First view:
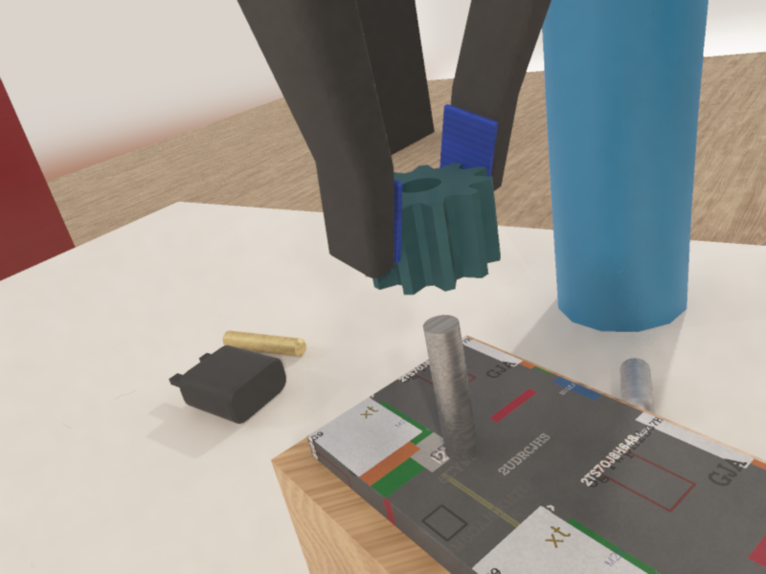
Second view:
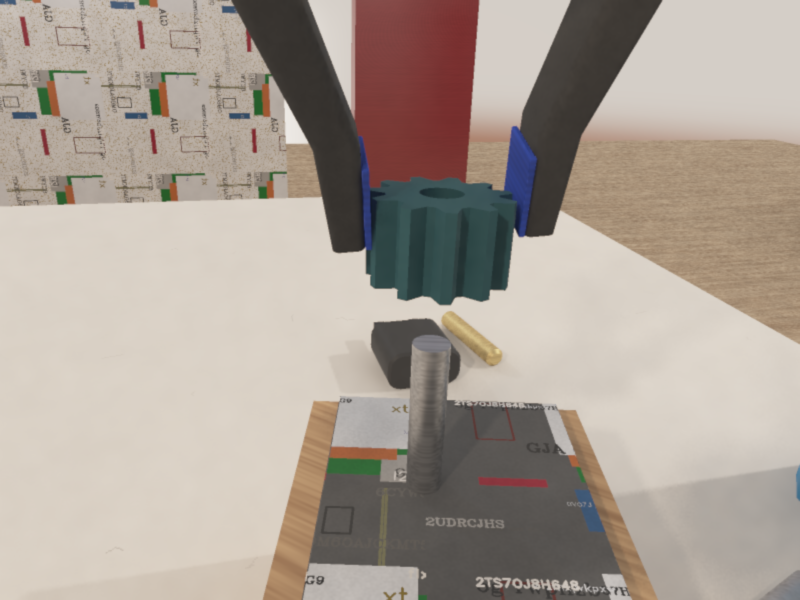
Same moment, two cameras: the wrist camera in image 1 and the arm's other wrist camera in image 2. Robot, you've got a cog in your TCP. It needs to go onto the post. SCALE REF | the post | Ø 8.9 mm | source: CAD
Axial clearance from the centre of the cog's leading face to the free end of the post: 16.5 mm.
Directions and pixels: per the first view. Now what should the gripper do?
It's lined up and straight, so slide it straight on.
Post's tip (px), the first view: [441, 324]
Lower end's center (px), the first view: [432, 262]
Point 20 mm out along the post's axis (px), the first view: [428, 249]
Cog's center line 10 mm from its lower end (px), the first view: [425, 222]
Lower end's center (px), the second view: [436, 276]
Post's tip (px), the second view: [431, 343]
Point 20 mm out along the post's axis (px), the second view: [436, 261]
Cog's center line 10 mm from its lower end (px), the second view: [439, 233]
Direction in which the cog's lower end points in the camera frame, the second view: [-0.04, 0.92, 0.39]
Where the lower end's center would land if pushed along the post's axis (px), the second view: [432, 344]
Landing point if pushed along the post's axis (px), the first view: [442, 324]
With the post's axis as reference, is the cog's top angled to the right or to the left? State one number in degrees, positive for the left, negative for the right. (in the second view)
0
